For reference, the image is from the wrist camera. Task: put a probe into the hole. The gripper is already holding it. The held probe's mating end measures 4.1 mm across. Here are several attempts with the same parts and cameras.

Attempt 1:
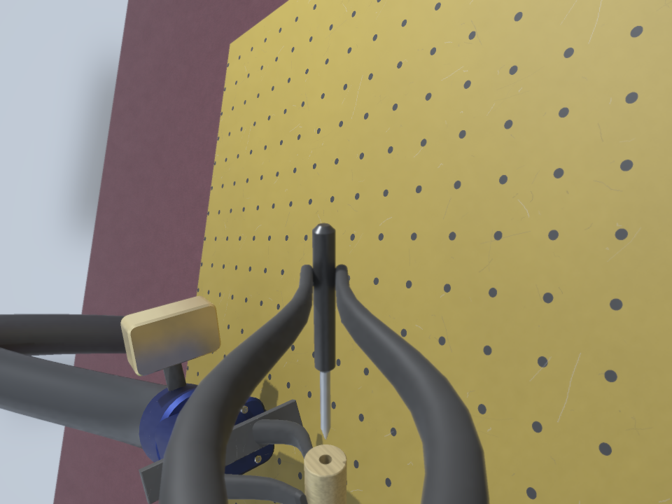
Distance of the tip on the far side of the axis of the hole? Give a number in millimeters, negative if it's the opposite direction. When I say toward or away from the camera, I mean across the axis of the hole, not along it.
-0.5
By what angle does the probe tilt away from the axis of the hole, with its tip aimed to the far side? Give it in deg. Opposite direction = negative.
0.0
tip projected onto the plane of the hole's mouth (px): [325, 460]

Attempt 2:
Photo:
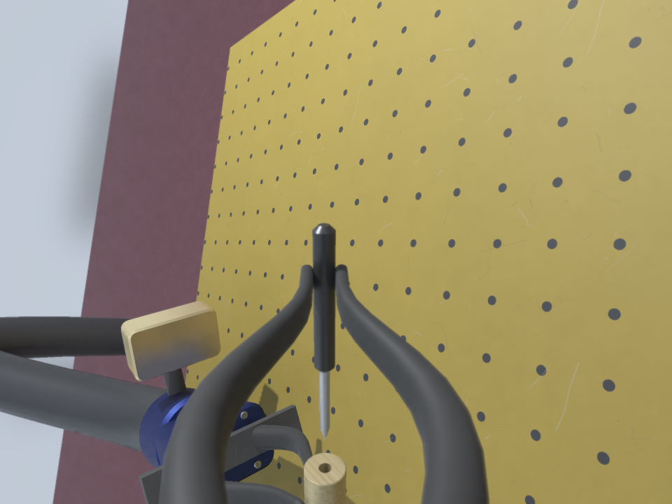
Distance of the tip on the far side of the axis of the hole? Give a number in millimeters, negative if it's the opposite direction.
0.0
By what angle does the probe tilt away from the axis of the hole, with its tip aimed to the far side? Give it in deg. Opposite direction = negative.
0.0
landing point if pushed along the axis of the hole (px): [325, 467]

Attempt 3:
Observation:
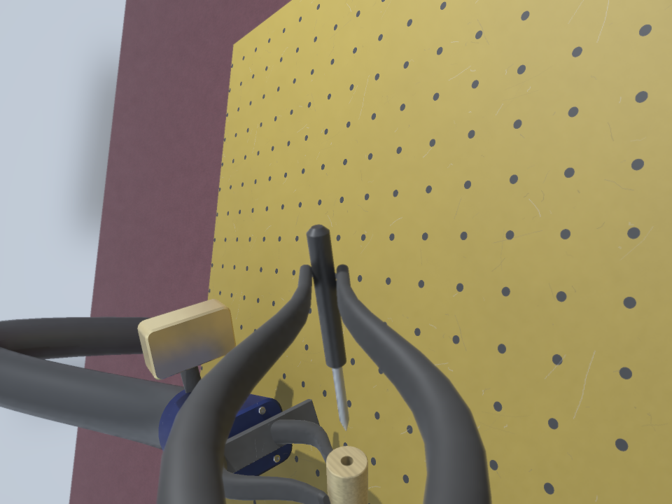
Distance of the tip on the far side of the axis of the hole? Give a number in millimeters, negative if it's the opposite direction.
0.6
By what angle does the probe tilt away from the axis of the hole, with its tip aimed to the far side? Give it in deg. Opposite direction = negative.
2.7
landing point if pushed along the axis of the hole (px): [346, 459]

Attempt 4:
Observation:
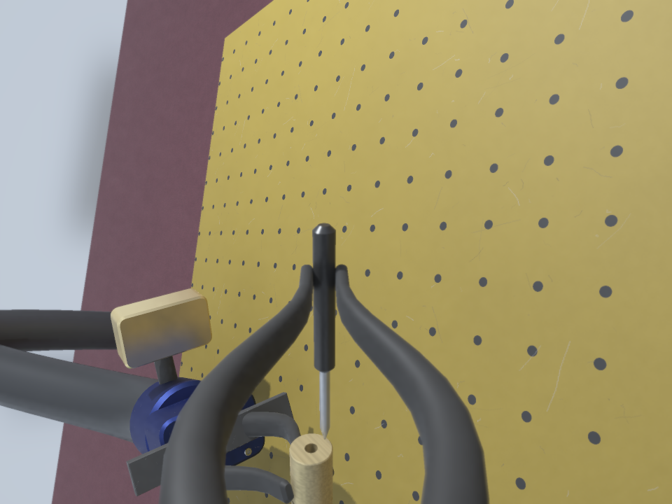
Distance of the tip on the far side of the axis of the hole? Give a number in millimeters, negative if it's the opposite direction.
-0.4
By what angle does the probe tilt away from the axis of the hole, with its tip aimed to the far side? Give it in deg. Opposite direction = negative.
0.0
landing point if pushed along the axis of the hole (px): [325, 448]

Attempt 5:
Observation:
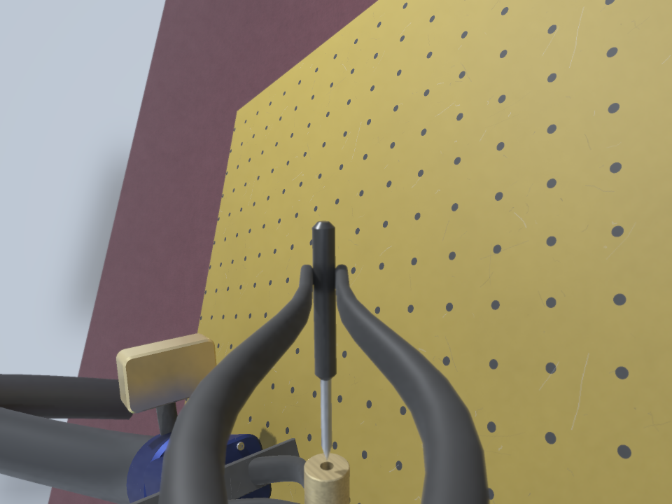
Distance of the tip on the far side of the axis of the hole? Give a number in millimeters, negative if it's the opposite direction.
-3.2
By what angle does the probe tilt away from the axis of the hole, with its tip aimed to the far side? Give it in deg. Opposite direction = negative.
0.0
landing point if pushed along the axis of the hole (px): [327, 471]

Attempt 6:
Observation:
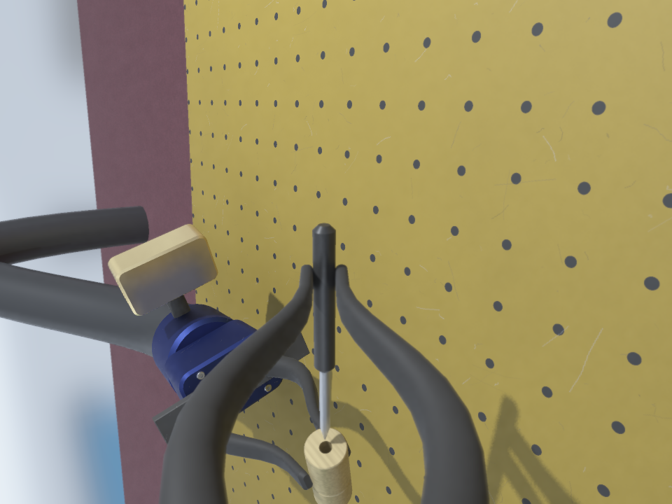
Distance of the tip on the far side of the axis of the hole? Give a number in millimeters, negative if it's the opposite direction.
2.0
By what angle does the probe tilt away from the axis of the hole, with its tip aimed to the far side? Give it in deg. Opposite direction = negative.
-18.7
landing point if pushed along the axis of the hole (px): [325, 442]

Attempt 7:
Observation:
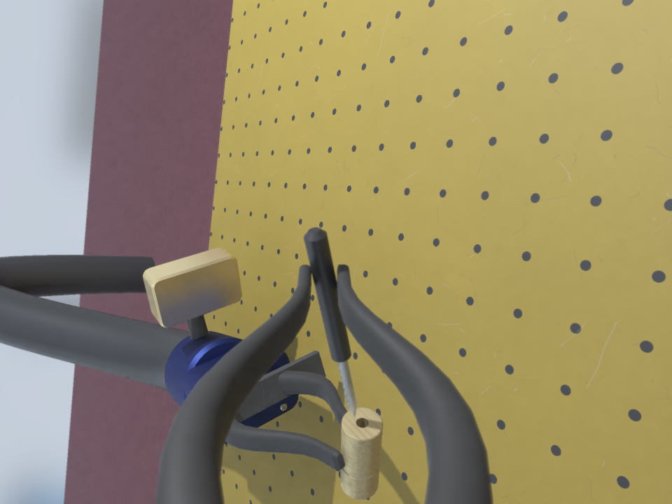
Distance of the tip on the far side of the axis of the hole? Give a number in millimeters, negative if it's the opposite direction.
0.8
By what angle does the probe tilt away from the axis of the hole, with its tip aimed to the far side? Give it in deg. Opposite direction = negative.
2.0
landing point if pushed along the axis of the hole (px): [354, 420]

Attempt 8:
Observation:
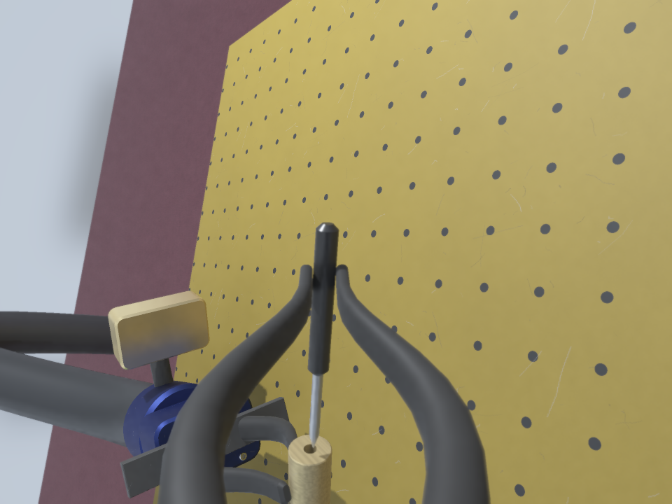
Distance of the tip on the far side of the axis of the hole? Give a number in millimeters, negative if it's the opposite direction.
-3.7
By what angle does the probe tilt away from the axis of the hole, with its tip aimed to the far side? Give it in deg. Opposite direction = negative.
-2.3
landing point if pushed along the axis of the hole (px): [313, 455]
